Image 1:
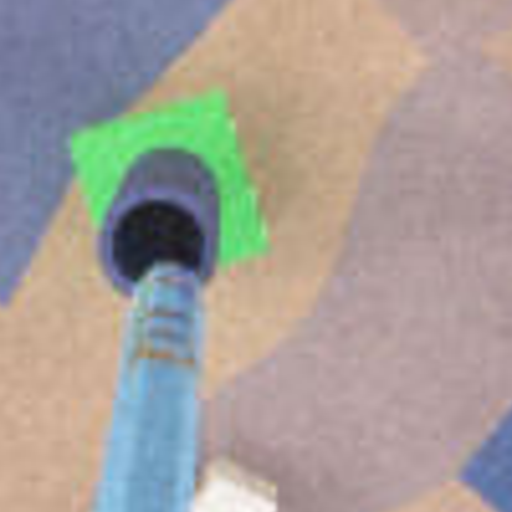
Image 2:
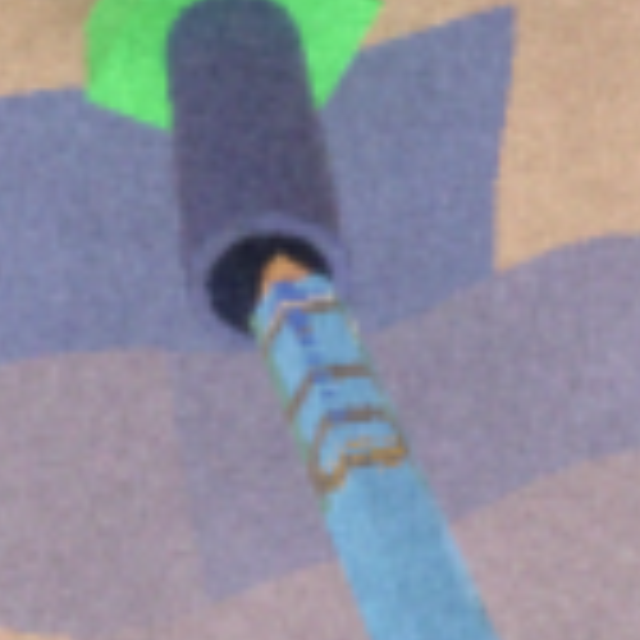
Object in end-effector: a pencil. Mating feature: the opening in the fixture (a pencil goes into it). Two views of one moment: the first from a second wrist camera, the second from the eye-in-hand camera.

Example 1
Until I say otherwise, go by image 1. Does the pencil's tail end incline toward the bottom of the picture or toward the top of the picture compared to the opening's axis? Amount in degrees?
8 degrees down
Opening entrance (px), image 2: (269, 285)
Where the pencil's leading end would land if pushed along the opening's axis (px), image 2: (274, 257)
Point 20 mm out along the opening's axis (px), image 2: (287, 406)
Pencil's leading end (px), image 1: (173, 266)
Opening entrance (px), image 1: (158, 246)
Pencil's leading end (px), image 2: (274, 258)
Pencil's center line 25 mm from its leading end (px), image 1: (165, 332)
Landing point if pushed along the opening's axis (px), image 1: (173, 266)
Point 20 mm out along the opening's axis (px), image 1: (152, 271)
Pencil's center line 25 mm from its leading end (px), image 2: (328, 385)
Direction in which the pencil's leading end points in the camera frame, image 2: [-0.17, -0.66, 0.73]
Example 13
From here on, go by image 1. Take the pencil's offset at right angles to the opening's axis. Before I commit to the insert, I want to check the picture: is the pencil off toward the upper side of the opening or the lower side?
It's off toward the lower side in the picture.
